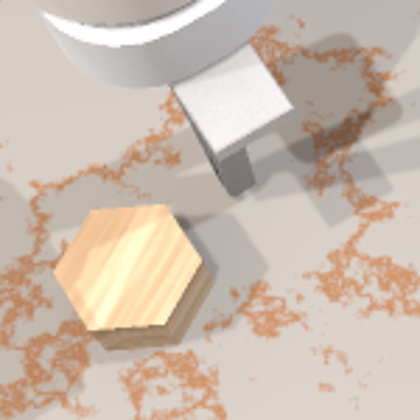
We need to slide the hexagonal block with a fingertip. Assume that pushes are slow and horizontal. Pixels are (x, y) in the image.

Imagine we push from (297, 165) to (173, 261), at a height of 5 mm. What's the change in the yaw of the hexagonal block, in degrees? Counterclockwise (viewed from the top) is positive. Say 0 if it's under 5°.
0
